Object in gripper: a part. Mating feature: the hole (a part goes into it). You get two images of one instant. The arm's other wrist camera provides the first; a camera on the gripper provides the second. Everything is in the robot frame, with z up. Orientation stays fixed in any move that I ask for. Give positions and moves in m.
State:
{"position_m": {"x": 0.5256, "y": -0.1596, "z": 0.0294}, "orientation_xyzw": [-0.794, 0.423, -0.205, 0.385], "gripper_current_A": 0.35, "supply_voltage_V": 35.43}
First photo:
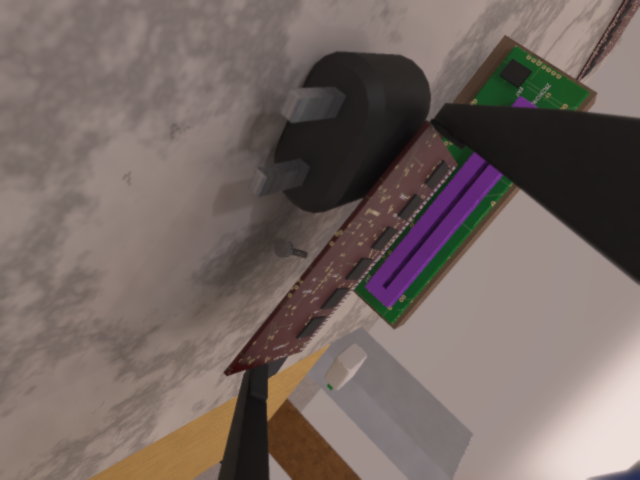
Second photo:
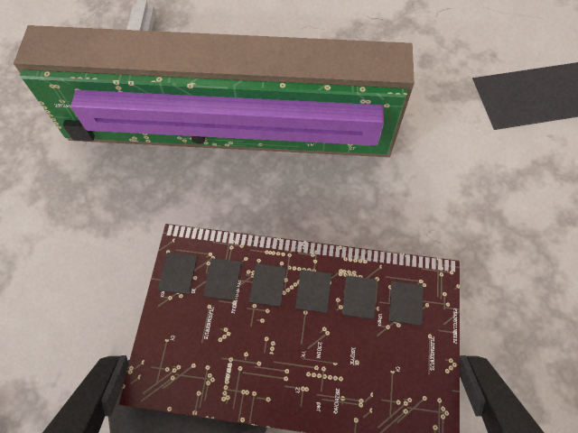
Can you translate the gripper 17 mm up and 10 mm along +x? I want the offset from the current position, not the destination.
{"x": 0.0100, "y": 0.0000, "z": 0.0170}
